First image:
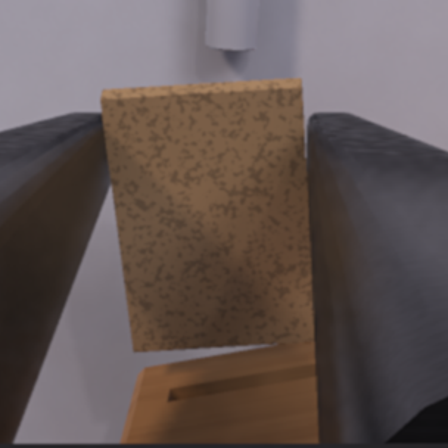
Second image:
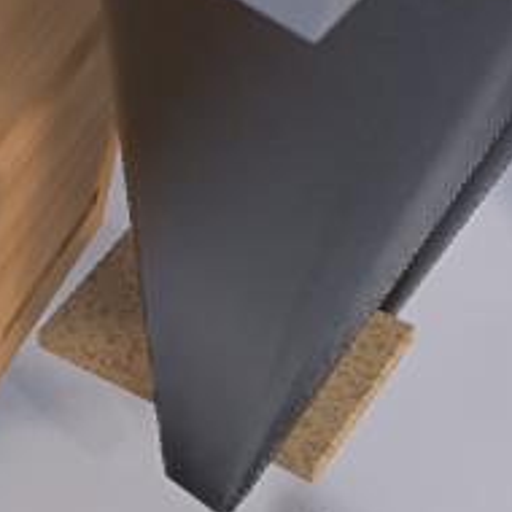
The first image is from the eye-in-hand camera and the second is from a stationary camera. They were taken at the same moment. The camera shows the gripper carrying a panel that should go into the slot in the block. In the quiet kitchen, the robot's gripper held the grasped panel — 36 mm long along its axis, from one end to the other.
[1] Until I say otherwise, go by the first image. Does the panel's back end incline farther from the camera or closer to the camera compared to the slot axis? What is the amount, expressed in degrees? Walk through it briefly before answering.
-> If it were straight, the panel would be seen about 68° from end-on
It's seen about 55° from end-on
Its back end leans 68 - 55 = 13° closer to the camera, so its tip points farther from the camera
Answer: Closer, 13°
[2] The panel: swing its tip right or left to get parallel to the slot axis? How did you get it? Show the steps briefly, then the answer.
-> Tip at [224, 342]
30 mm back along its center line: [205, 132]
If it were straight, that would be at [177, 117]
The difference has a component of 24.3 px right
At about 8.34 px/mm, that's 24.3 / 8.34 = 2.9 mm
Its back end leans asin(2.9 / 30) = 6° that way, so its tip points left
Answer: Right
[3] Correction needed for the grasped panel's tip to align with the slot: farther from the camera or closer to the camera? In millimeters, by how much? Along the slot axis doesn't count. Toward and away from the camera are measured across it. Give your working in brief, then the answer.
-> The first image: tip at [224, 342], slot at [265, 378]
The second image: tip at [92, 276], slot at [51, 264]
Let g be the gap along the axis, d the offset away from the first image's camera, and s the offset to the right in the first image
s ≈ -4.1 mm
In the first image it looks 5.6 mm out along the axis: 0.92 g + 0.4 d + 0.01 s = 5.6
In the second image it looks -1.0 mm across the axis (down is positive): 0.48 d + 0.88 s = -1.0
Solving: g = 3.8 mm, d = 5.4 mm
Answer: Closer, 5.4 mm
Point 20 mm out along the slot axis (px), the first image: [234, 228]
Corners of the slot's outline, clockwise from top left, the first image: [169, 388], [361, 355], [363, 368], [167, 402]
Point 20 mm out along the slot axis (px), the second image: [206, 342]
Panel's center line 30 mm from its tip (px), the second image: [318, 380]
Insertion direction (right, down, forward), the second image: [-0.85, -0.40, 0.33]
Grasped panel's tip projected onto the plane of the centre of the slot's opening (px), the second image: [64, 262]
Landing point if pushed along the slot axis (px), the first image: [230, 369]
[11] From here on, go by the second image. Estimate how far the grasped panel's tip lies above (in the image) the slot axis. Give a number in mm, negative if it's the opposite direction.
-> 1.0
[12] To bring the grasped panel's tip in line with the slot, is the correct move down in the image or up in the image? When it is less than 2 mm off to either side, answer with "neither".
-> neither
